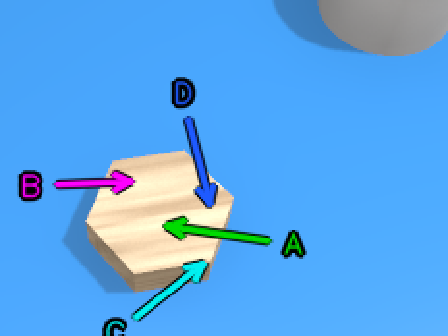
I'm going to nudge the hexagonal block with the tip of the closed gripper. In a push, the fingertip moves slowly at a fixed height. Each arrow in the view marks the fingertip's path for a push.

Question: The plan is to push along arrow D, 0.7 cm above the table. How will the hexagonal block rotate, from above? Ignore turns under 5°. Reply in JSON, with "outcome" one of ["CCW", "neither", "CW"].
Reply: {"outcome": "CW"}

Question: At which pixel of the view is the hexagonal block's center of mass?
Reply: (159, 220)

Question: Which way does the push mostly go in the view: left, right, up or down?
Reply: down
